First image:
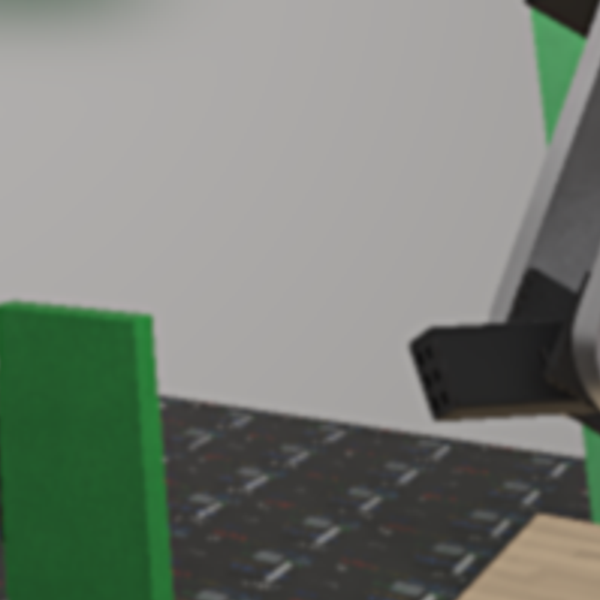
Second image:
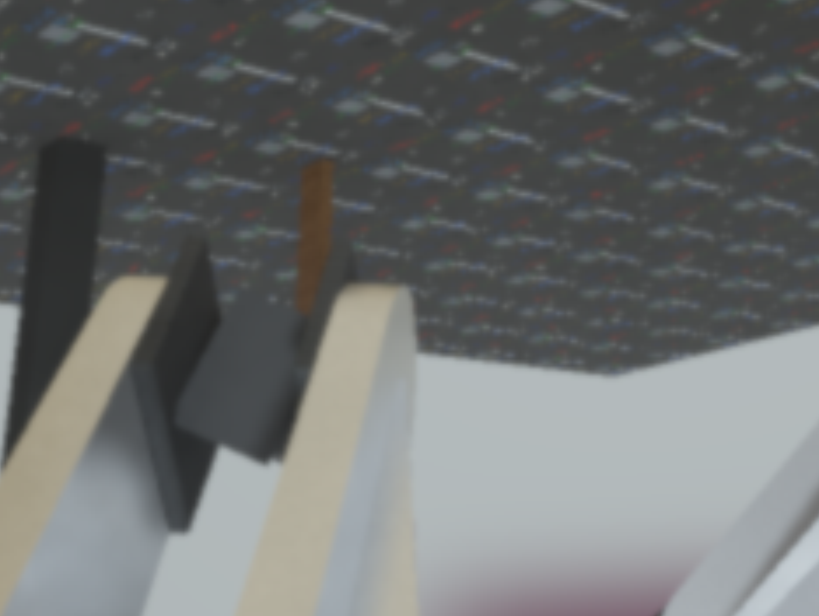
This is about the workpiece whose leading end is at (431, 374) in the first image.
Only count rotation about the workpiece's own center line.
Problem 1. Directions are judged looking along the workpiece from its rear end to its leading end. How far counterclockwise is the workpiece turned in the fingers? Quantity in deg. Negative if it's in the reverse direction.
-21
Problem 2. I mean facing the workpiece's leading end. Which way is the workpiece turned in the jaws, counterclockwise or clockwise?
counterclockwise
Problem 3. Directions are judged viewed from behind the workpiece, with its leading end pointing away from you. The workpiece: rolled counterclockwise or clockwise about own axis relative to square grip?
clockwise
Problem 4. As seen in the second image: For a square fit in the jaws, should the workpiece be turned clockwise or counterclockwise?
counterclockwise
